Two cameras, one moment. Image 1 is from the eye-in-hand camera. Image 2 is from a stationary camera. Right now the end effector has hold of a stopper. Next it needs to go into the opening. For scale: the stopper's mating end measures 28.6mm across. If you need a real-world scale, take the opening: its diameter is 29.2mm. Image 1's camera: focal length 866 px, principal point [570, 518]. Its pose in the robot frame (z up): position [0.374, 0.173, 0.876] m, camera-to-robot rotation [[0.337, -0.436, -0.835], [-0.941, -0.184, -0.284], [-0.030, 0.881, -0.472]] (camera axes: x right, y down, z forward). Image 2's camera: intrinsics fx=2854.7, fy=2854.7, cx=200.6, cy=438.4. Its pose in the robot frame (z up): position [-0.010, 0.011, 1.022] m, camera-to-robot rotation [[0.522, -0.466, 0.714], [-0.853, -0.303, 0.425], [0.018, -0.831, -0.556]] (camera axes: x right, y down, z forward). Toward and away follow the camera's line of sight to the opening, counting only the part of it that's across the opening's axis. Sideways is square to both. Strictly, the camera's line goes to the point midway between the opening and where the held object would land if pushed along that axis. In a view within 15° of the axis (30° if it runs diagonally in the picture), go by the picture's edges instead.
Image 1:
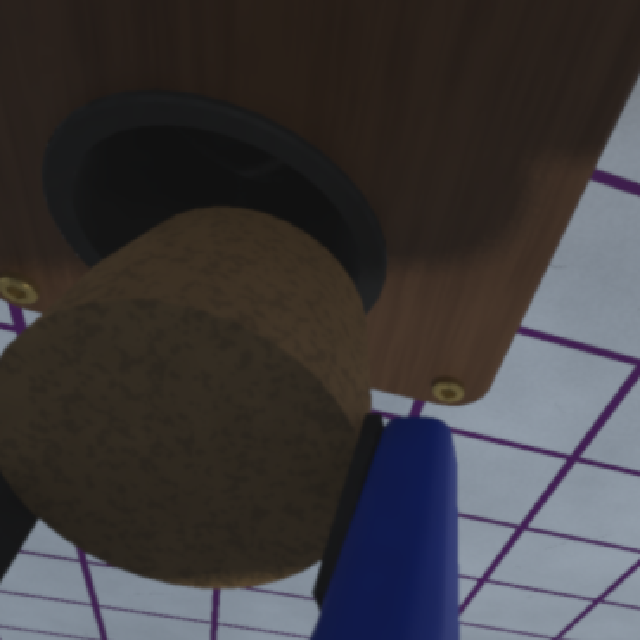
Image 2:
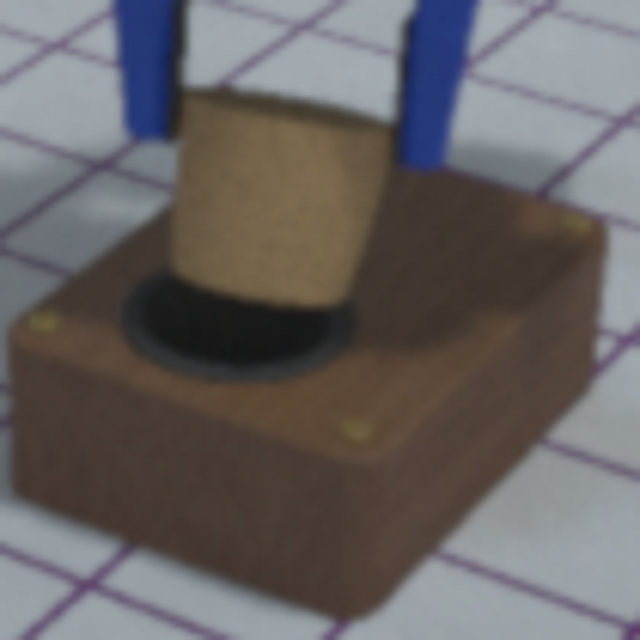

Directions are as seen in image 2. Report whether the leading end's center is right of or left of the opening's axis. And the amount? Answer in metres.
right, 0.0028 m
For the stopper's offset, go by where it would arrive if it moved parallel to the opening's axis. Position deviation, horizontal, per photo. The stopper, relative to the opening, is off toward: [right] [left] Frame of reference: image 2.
Right
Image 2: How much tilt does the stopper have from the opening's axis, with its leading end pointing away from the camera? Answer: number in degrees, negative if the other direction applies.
-19.8
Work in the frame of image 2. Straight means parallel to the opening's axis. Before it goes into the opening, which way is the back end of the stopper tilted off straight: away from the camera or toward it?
The back end is tilted 19.8° away from the camera.
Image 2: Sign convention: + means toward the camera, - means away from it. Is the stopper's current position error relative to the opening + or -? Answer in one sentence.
The error is +.
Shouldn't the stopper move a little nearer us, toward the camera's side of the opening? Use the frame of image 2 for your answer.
No
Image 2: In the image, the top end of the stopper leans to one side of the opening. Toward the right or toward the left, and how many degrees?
Toward the right, 8.2°
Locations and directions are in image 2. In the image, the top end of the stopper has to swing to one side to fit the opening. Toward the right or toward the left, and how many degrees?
Toward the left, 8.2°
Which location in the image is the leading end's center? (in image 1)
[249, 321]
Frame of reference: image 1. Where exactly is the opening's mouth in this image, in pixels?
[222, 243]
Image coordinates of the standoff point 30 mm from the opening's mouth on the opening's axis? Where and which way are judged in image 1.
[150, 483]
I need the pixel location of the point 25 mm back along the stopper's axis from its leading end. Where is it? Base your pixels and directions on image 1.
[183, 463]
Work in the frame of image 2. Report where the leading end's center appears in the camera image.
[259, 281]
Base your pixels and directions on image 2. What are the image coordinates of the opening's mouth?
[238, 313]
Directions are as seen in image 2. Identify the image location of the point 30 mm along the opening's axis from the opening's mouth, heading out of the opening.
[244, 129]
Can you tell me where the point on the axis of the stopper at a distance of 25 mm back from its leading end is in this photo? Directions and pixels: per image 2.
[290, 108]
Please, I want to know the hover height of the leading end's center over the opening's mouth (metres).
0.0078 m
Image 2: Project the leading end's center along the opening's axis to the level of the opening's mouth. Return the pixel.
[257, 328]
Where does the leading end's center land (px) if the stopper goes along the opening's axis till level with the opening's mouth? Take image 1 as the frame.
[263, 266]
